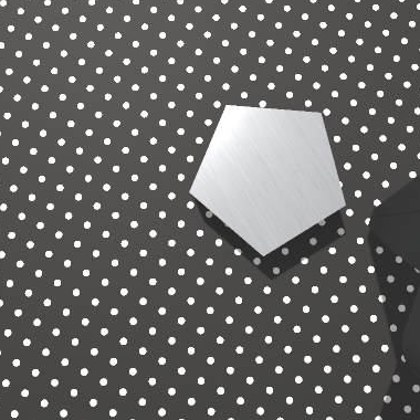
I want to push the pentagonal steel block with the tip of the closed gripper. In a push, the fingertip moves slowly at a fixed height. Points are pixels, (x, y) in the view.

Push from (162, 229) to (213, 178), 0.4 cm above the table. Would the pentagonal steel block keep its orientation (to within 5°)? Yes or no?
No
